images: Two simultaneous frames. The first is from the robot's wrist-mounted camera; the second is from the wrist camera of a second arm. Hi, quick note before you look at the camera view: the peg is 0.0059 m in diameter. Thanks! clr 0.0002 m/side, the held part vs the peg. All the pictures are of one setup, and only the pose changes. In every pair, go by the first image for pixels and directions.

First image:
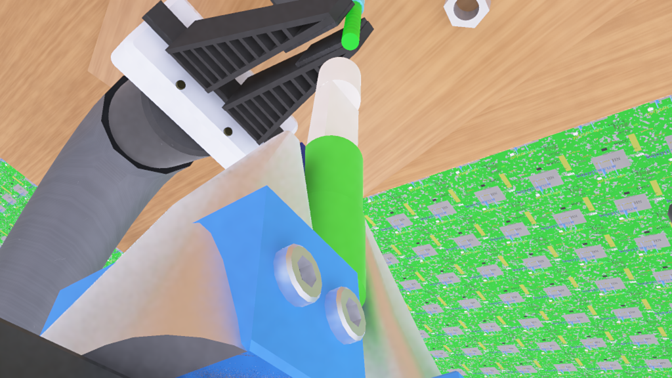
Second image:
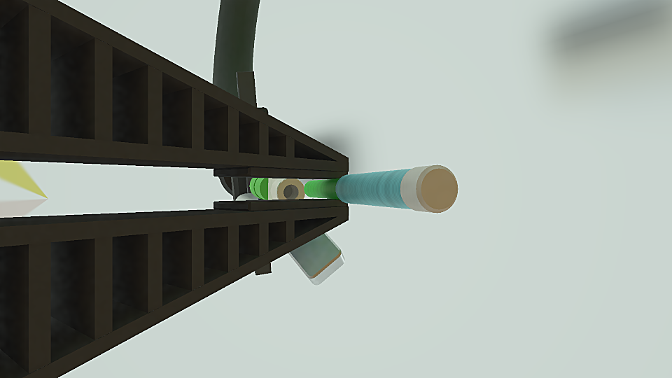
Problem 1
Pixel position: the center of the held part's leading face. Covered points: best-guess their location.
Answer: (339, 76)

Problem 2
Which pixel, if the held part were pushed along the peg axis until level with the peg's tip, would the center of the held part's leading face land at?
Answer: (345, 40)

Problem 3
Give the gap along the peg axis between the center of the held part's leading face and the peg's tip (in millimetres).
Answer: 29 mm

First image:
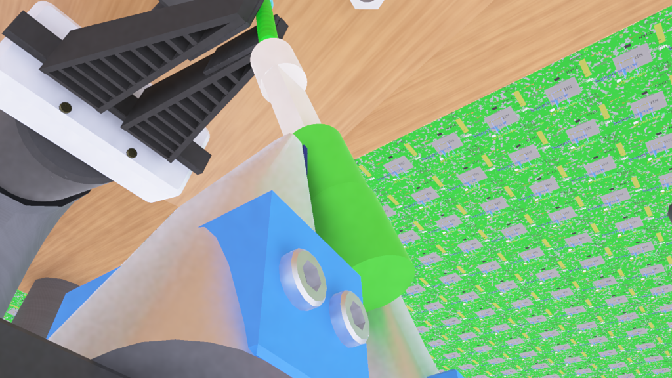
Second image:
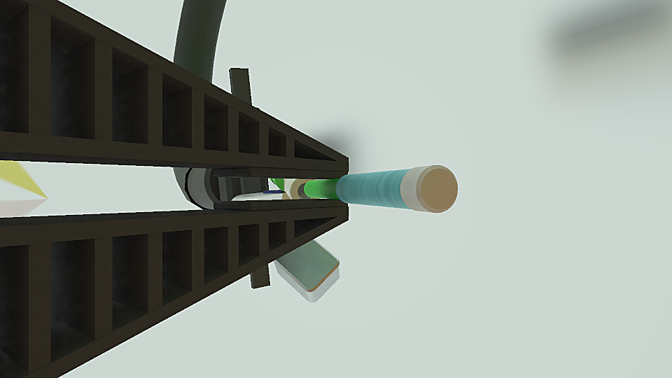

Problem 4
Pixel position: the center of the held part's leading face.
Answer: (272, 58)

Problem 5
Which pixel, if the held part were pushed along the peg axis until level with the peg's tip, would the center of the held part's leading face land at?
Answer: (269, 41)

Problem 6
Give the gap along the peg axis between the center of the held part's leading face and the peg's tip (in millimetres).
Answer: 12 mm

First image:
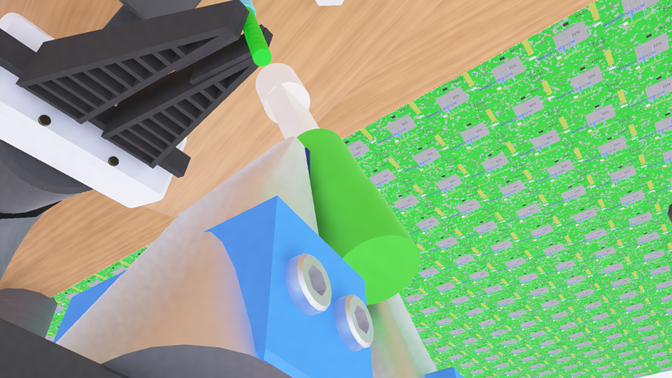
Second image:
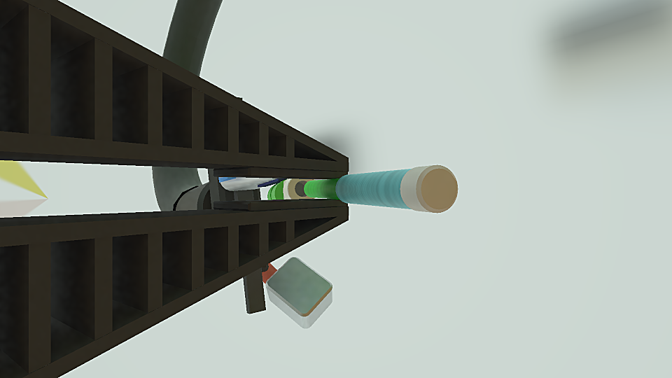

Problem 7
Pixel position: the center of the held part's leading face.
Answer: (276, 83)

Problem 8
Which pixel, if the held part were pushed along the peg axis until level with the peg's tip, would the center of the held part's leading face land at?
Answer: (265, 55)

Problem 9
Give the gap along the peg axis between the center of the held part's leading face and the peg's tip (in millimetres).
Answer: 18 mm

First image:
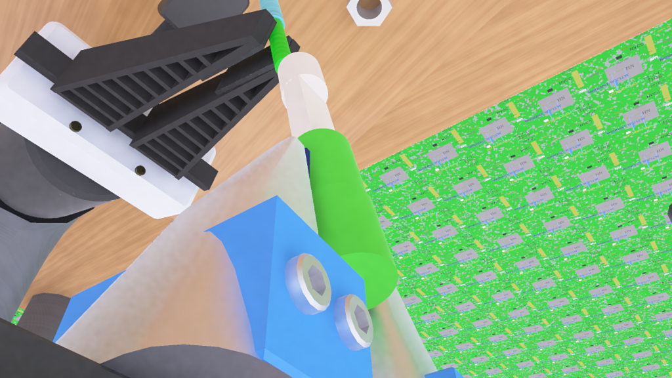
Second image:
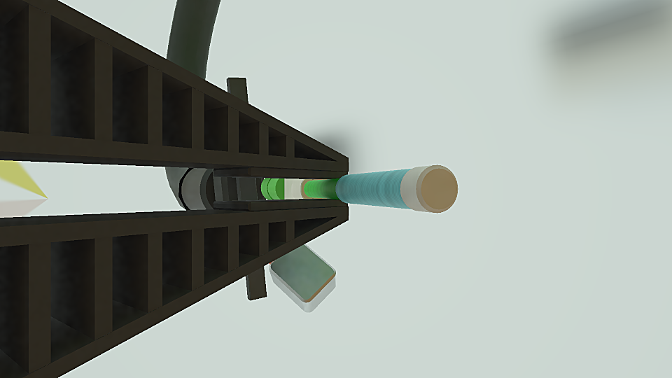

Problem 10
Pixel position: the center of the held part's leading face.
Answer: (299, 71)

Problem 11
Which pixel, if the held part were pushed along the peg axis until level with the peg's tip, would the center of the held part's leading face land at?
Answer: (295, 57)

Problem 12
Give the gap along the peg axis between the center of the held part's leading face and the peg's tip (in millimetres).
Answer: 10 mm

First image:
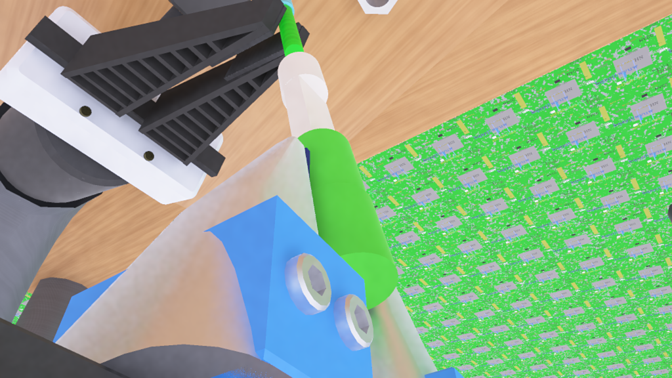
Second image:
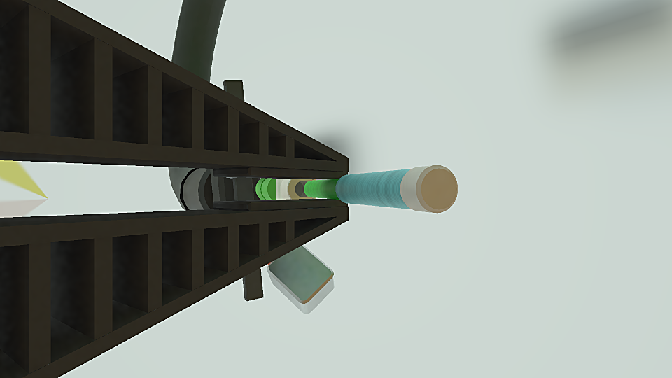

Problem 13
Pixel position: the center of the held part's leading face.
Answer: (299, 71)

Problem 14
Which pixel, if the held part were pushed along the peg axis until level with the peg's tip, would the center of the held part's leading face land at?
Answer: (294, 53)

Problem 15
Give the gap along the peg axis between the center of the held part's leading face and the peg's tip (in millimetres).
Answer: 13 mm
